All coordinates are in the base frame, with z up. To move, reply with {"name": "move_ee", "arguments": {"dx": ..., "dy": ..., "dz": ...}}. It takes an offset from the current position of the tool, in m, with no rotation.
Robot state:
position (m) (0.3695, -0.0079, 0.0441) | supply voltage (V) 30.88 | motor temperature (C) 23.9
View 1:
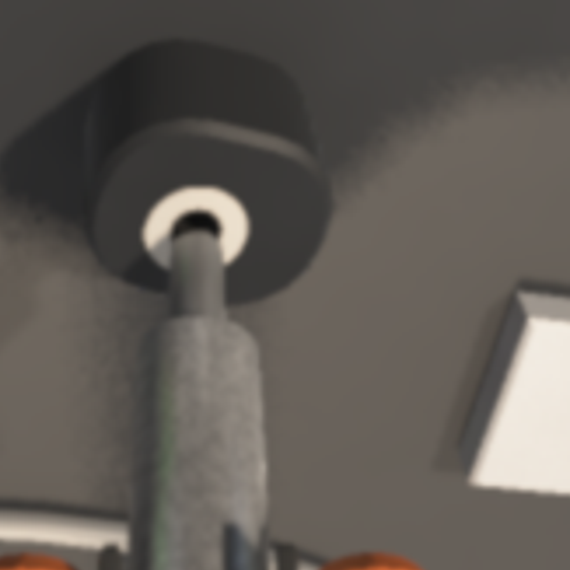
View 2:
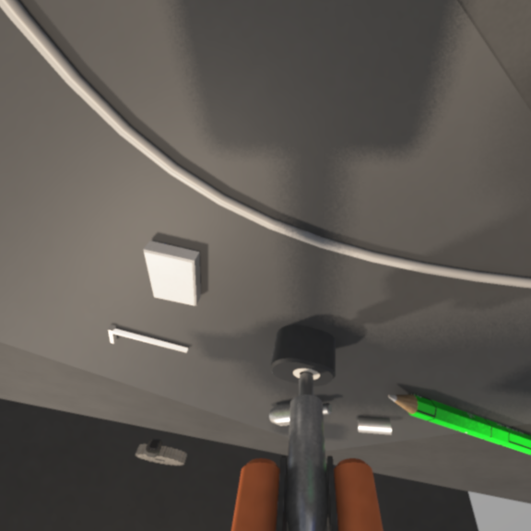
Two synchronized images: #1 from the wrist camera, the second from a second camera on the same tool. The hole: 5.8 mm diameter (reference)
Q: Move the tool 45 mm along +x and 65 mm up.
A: {"name": "move_ee", "arguments": {"dx": 0.0450, "dy": 0.0000, "dz": 0.0650}}
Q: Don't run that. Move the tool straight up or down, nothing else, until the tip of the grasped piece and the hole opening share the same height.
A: {"name": "move_ee", "arguments": {"dx": 0.0000, "dy": 0.0000, "dz": -0.0006}}
